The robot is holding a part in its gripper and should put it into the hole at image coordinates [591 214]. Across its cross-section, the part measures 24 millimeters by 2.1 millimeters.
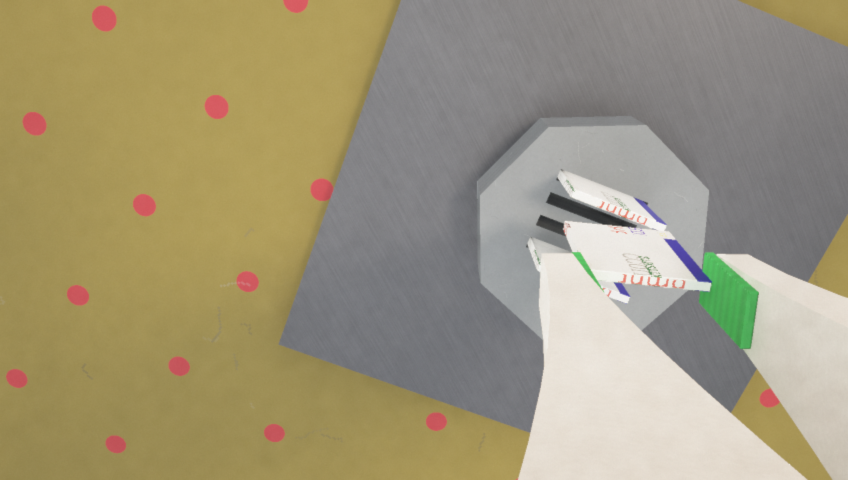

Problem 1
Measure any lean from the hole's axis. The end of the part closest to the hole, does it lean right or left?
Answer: It leans right.
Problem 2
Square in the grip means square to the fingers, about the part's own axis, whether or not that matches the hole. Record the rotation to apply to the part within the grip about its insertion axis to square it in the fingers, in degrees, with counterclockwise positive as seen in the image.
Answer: +5°
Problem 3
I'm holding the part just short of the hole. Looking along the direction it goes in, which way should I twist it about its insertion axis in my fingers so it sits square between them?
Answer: Counterclockwise
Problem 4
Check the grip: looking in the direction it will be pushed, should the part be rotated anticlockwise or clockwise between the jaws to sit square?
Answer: It should be rotated anticlockwise between the jaws.
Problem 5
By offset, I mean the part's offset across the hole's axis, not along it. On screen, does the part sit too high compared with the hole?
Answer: Yes
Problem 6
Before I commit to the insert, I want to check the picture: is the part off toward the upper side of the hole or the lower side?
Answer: It's off toward the upper side in the picture.
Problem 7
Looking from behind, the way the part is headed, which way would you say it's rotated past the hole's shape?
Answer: Counterclockwise.
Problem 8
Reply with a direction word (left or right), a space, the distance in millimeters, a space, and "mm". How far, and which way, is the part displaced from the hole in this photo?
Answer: right 0.6 mm
